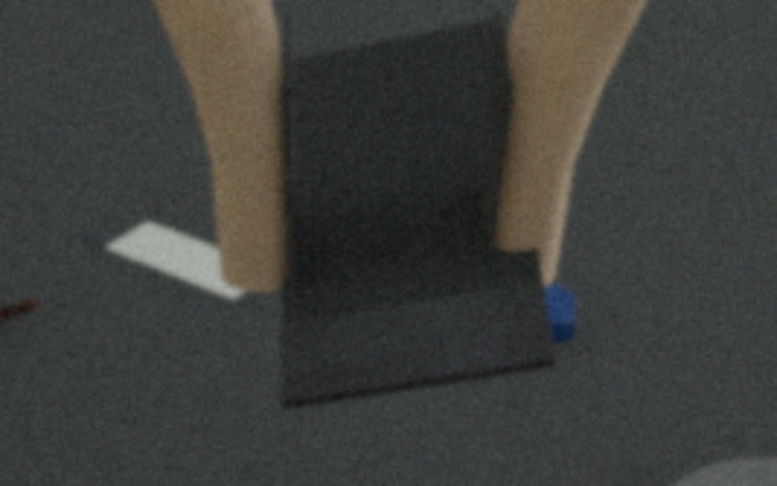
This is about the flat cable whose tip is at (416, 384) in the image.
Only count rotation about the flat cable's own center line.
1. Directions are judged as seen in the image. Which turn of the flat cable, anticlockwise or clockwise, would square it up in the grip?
clockwise
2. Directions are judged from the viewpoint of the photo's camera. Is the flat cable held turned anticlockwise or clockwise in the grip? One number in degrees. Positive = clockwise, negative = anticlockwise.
-14
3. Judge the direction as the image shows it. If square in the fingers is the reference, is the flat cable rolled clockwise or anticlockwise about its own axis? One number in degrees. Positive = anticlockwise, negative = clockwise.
+14
